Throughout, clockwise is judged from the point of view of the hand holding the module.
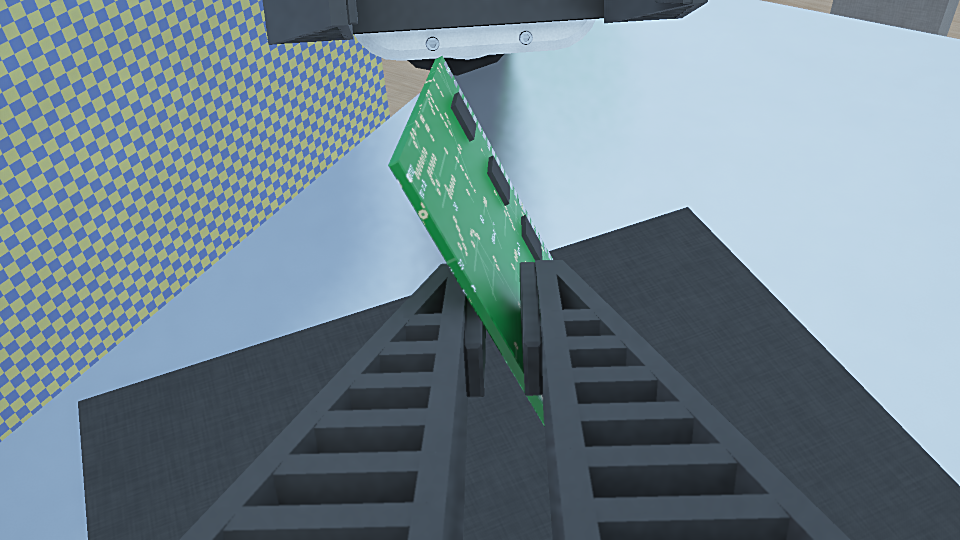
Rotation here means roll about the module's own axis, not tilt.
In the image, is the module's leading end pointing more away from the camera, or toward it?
Away
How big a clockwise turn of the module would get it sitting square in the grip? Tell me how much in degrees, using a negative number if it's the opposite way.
26
